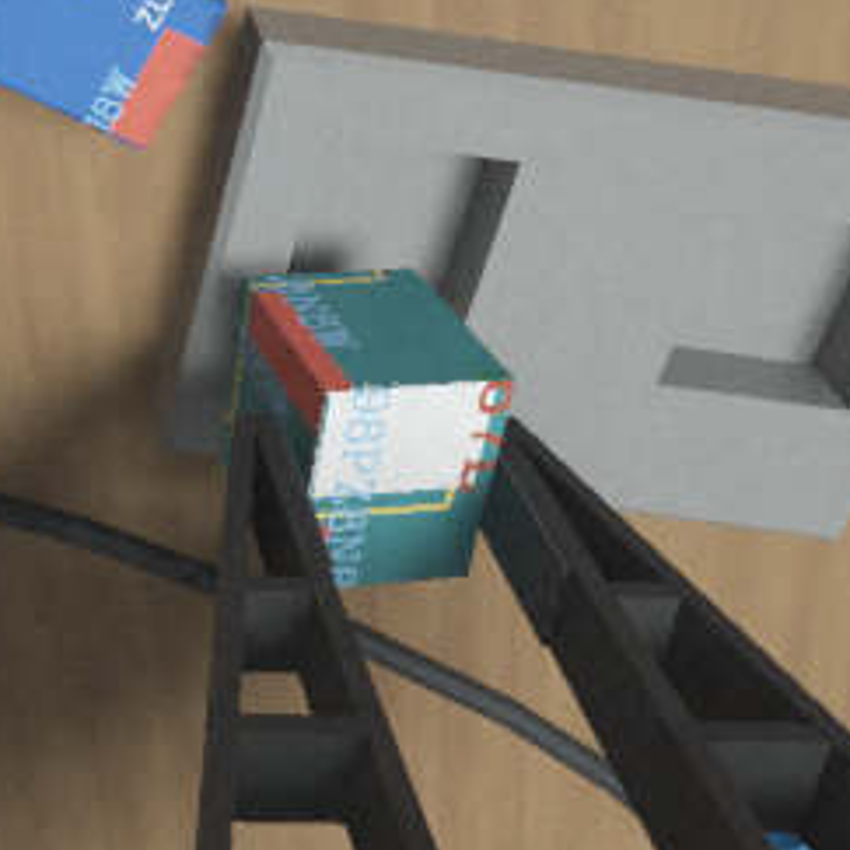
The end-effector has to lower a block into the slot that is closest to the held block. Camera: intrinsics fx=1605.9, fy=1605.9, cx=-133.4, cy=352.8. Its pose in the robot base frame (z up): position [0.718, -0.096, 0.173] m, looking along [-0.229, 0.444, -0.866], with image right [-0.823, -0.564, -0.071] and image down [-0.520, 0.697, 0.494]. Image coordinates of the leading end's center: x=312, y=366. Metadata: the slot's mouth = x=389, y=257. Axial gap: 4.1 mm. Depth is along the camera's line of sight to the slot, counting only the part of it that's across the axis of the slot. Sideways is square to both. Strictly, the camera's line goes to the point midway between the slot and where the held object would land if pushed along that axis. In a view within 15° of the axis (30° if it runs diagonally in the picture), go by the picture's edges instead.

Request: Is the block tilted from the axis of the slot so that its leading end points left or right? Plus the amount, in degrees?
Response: left, 10 degrees
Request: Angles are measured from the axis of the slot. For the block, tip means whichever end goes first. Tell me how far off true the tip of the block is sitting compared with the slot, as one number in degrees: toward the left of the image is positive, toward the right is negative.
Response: 10°
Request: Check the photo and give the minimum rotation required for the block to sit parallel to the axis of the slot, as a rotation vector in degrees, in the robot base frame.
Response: [-6, 10, 0]
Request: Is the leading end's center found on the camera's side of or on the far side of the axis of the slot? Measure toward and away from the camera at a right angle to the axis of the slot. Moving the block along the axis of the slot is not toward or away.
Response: far side
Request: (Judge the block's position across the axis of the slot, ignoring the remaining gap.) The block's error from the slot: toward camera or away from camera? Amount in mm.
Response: Away from camera, 7.0 mm.
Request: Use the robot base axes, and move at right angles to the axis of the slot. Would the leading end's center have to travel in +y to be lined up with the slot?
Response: no
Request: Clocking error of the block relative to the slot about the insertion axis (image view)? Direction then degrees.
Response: CCW 6 deg
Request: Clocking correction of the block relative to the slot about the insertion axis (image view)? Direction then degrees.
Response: CW 6 deg
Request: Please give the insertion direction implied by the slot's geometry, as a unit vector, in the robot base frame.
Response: [0.00, 0.00, -1.00]
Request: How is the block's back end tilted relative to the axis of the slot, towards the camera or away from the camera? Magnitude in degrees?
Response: away, 6 degrees
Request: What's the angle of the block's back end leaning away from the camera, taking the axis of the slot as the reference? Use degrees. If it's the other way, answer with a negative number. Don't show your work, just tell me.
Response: +6
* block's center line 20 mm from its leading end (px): x=386, y=468
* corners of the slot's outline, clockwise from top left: x=324, y=135, x=521, y=162, x=448, y=371, x=266, y=346
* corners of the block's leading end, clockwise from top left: x=243, y=276, x=411, y=266, x=375, y=449, x=218, y=460
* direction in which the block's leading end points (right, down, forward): [-0.13, -0.50, 0.85]
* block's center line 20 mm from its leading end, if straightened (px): x=346, y=467
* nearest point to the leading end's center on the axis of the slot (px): x=397, y=274
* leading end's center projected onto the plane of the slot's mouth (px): x=305, y=348
